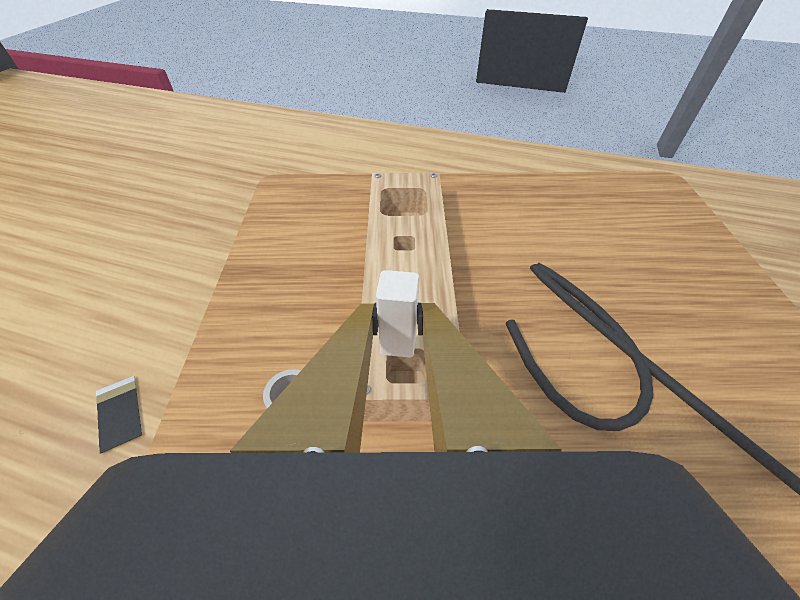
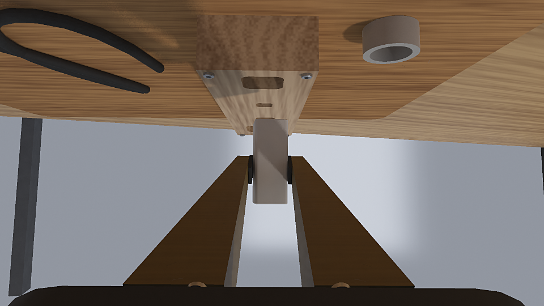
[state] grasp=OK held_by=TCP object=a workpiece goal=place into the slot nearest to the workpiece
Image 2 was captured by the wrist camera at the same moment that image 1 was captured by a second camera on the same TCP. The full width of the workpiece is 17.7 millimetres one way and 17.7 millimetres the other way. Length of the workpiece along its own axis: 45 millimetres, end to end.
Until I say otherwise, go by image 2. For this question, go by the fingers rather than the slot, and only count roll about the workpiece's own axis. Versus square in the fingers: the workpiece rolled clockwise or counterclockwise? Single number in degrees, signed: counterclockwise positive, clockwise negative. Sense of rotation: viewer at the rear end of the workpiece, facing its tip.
-7
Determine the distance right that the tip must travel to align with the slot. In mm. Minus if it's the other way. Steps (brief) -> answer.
Tip at (270, 121), slot at (262, 83)
Gap along the axis ≈ 21.5 mm
Pushed straight in, it lands at (270, 83)
Its miss has a component of 7.8 px right
Scale that way ≈ 1.78 px/mm
Offset = 7.8 / 1.78 = 4.4 mm
Answer: -4.4
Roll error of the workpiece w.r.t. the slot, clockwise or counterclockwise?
clockwise
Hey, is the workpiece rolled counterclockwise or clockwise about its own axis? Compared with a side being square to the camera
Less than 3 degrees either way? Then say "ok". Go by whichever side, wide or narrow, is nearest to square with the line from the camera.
clockwise
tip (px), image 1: (398, 342)
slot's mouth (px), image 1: (406, 365)
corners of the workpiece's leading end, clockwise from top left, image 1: (384, 327), (416, 330), (413, 358), (379, 354)
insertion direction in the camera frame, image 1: [0.00, 0.65, 0.76]
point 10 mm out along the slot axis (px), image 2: (262, 100)
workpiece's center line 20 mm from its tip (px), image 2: (269, 157)
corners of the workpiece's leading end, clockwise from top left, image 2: (255, 118), (288, 119), (283, 124), (253, 123)
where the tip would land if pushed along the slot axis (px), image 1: (398, 363)
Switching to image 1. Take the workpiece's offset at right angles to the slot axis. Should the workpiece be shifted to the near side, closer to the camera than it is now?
Yes
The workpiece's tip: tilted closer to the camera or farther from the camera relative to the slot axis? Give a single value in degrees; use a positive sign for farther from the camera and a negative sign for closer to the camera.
0
